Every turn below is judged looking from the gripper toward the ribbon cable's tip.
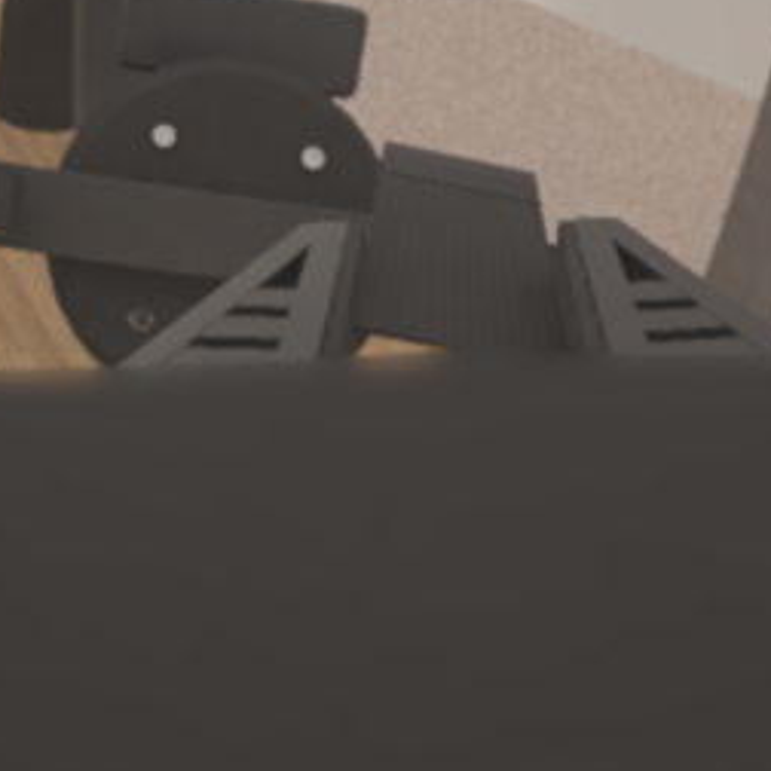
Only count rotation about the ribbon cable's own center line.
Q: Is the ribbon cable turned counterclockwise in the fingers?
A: no
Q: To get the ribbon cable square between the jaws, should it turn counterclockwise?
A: yes
